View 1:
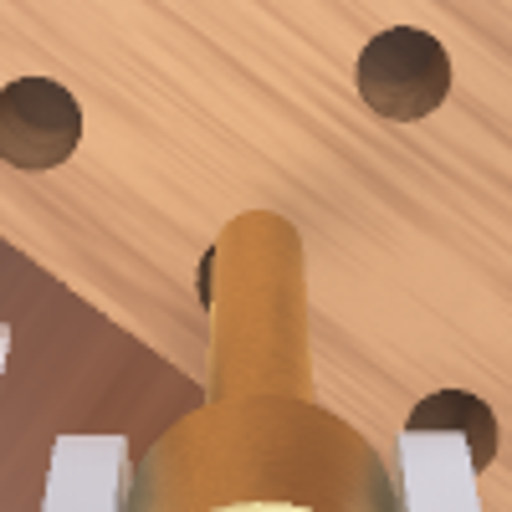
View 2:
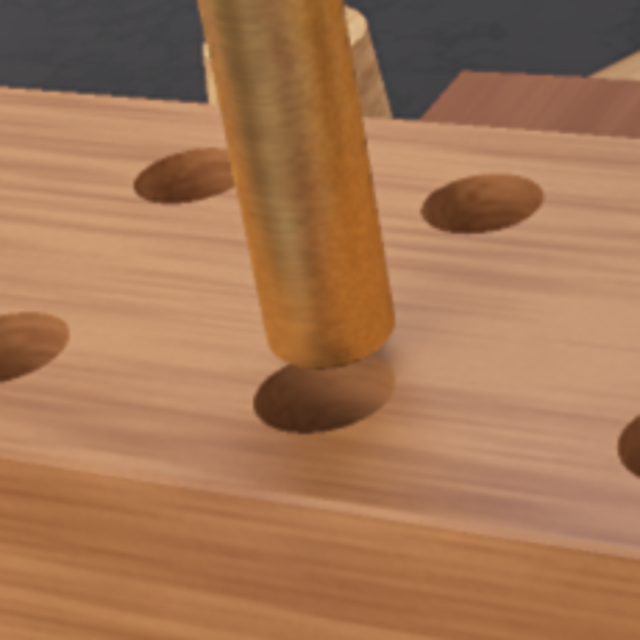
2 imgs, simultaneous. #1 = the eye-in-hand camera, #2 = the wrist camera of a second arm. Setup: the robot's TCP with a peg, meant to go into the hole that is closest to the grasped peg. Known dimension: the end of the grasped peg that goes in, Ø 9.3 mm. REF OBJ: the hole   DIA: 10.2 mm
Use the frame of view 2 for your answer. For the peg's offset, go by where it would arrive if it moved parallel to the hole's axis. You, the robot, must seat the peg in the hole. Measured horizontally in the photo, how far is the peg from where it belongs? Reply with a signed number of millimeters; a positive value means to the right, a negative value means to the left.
+1.3 mm

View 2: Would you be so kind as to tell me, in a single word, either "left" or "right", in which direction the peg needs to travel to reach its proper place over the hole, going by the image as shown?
left

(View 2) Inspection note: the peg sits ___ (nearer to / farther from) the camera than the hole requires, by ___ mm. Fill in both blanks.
Farther from, 3.9 mm

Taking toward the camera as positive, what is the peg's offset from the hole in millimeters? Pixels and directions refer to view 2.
-3.9 mm

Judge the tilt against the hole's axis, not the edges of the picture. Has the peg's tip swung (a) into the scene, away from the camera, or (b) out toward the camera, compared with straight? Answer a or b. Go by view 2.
a

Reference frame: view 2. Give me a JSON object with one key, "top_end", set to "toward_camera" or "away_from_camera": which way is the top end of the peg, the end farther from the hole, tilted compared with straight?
{"top_end": "toward_camera"}

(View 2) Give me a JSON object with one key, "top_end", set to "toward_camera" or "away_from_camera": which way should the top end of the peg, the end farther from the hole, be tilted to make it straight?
{"top_end": "away_from_camera"}
